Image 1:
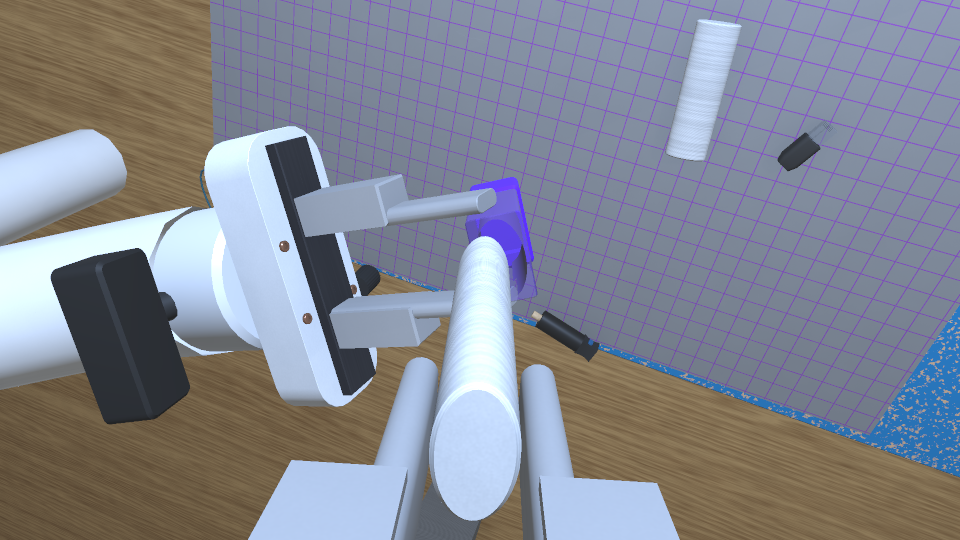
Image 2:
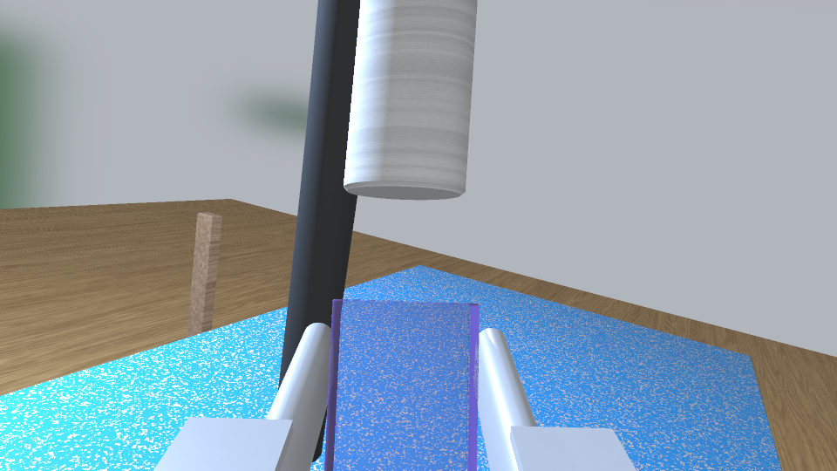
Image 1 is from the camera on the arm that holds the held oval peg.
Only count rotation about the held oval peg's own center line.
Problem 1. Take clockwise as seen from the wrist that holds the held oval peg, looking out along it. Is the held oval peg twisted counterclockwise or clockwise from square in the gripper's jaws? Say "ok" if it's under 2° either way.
ok
